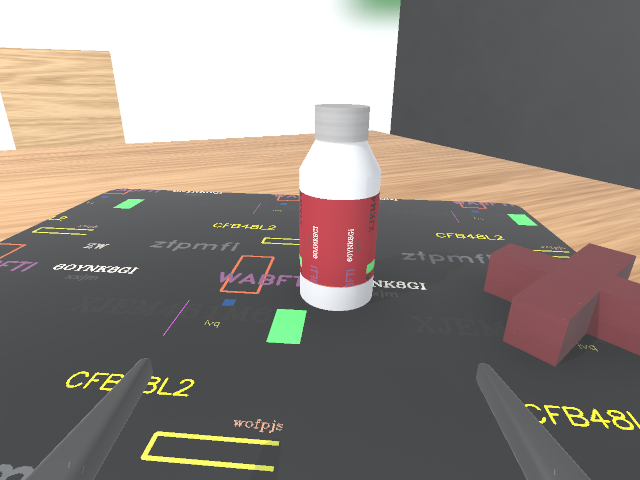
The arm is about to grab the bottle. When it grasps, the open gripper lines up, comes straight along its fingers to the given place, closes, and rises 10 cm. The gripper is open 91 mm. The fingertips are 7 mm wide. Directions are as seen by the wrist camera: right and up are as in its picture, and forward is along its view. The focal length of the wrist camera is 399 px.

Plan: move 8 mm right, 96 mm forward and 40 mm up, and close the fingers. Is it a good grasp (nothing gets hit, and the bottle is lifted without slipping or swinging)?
No.
